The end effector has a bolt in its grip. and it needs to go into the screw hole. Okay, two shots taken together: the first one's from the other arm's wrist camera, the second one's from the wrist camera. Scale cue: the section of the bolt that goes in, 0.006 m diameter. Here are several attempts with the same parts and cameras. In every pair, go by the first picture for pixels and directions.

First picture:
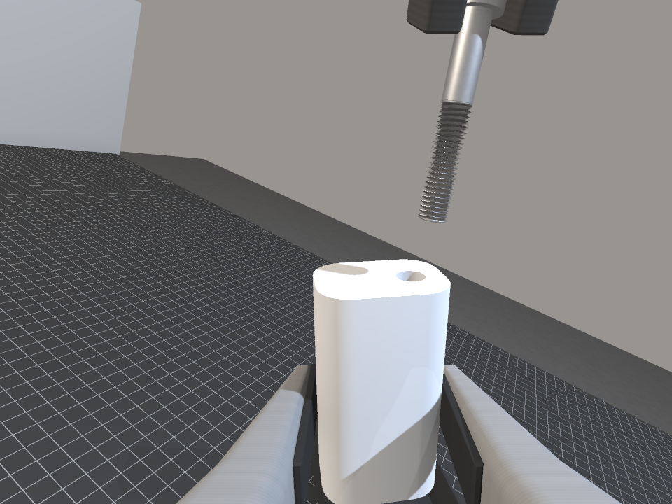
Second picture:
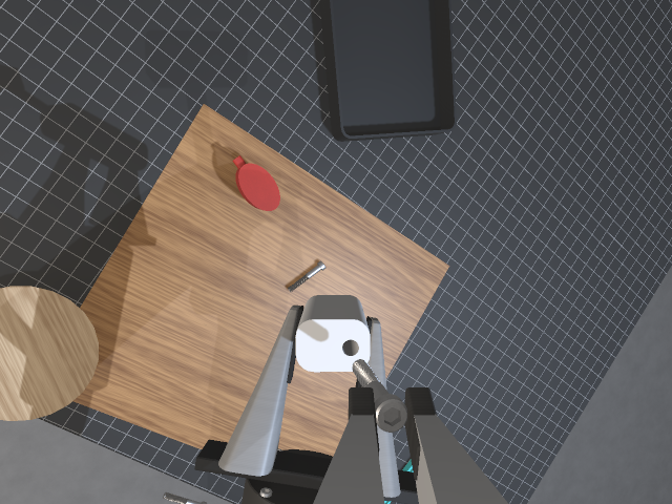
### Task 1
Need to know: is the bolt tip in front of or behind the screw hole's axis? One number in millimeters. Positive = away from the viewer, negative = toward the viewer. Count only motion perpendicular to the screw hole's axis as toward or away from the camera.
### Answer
-1.9
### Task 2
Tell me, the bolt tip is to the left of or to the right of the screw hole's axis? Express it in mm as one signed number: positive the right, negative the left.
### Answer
3.8
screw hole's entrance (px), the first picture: [410, 276]
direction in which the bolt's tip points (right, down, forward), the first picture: [-0.14, 0.95, 0.27]

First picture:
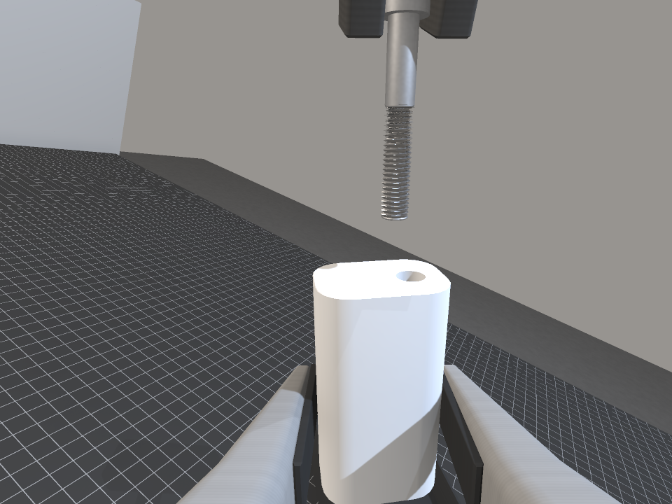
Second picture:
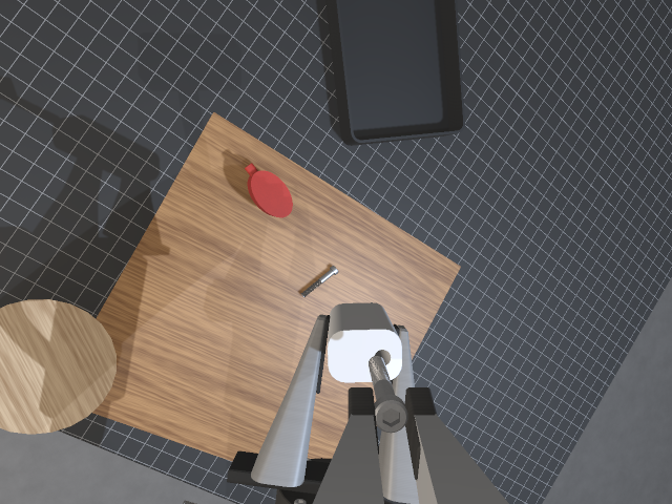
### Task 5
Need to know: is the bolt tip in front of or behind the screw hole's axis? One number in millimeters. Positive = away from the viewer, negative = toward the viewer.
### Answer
1.0
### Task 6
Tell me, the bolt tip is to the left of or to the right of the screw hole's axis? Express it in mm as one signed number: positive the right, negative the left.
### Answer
-4.0
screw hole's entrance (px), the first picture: [410, 276]
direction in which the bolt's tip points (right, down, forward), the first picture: [0.00, 0.94, 0.33]

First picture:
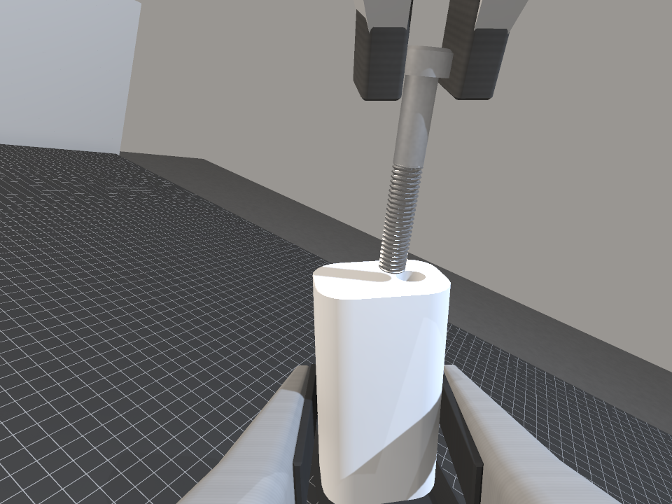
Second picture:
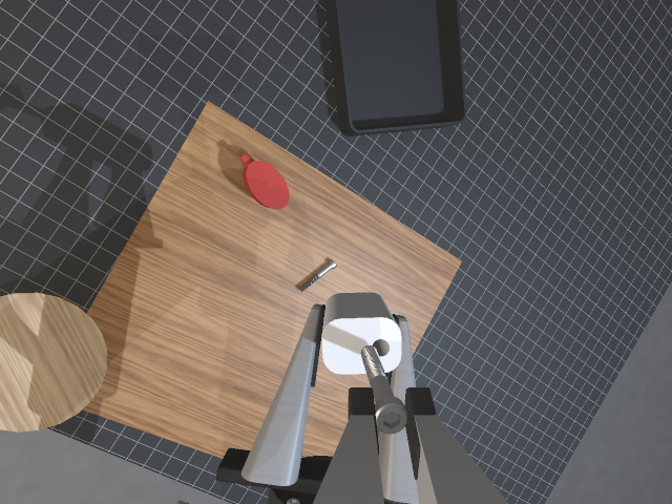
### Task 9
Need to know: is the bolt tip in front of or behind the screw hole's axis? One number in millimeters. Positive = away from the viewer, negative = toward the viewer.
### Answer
-2.1
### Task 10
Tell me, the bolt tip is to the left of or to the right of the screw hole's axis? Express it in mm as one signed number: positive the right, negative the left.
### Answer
-4.1
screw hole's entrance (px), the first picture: [410, 276]
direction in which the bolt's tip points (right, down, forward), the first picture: [-0.08, 0.90, 0.43]
